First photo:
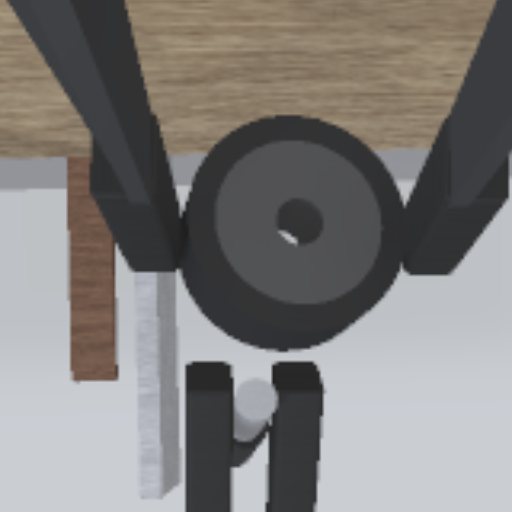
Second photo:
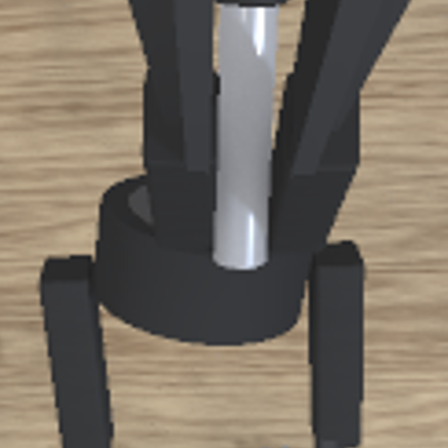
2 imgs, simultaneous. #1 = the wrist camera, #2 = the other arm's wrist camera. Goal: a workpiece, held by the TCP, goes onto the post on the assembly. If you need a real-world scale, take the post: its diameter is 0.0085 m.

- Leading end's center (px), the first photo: [278, 251]
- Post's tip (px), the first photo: [256, 399]
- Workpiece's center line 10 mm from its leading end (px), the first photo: [290, 235]
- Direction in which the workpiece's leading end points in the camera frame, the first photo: [-0.22, 0.17, 0.96]
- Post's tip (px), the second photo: [239, 258]
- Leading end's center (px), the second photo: [210, 209]
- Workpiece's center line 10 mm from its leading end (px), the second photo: [203, 258]
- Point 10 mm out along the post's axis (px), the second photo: [237, 313]
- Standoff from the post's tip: 0.25 cm
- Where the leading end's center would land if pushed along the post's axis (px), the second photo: [210, 197]
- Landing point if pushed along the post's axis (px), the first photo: [277, 255]

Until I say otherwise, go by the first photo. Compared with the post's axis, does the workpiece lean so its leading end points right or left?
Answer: Left

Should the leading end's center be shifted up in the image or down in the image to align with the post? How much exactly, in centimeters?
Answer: 2.95 cm down

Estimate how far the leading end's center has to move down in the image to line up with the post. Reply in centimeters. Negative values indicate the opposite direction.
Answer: +2.95

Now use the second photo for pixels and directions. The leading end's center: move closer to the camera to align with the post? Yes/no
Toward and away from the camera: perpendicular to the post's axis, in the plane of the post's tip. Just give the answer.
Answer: Yes

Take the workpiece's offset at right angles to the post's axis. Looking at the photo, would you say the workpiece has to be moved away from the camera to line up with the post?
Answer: No

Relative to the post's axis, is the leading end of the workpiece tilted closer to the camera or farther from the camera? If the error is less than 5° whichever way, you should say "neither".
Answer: neither
